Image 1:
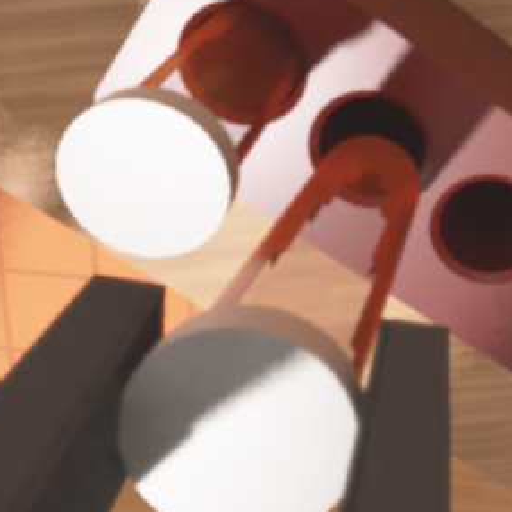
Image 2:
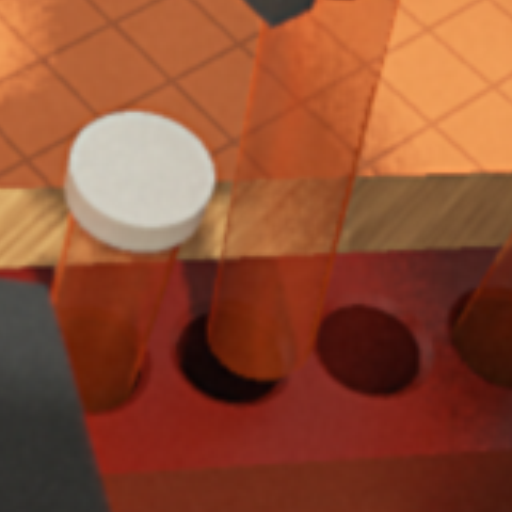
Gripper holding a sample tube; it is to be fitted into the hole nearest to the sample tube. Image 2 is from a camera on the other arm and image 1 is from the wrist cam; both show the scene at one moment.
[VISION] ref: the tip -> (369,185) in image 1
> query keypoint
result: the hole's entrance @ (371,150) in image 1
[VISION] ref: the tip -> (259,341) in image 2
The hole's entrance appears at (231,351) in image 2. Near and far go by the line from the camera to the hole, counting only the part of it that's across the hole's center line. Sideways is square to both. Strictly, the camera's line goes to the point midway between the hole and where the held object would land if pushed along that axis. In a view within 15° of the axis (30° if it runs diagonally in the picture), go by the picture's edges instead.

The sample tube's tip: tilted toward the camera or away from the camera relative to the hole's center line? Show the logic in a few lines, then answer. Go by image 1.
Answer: If it were straight, the sample tube would be seen about 23° from end-on
It's seen about 15° from end-on
Its back end leans 23 - 15 = 8° toward the camera, so its tip points away from the camera
Answer: away
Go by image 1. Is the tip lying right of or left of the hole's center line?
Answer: right
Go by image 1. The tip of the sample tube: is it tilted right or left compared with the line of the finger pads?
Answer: right
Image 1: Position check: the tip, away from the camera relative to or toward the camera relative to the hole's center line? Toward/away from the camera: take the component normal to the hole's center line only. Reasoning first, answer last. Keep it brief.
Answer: Image 1: tip at (369,185), hole at (371,150)
Image 2: tip at (259,341), hole at (231,351)
Let g be the gap along the axis, d the offset away from image 1's camera, and s the offset to the right in image 1
s ≈ 2.1 mm
In image 1 it looks 6.4 mm out along the axis: 0.37 g + 0.93 d - 0.01 s = 6.4
In image 2 it looks 3.9 mm out along the axis: 0.57 g - 0.58 d + 0.59 s = 3.9
Solving: g = 8.3 mm, d = 3.6 mm
Answer: away
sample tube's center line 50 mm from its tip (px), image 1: (329,263)
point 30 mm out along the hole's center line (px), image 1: (348,209)
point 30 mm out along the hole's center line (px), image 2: (267,265)
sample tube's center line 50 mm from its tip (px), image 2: (298,155)
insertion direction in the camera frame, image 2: [-0.09, 0.60, 0.79]
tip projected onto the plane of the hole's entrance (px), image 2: (248,363)
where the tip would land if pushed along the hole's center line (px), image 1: (375,170)
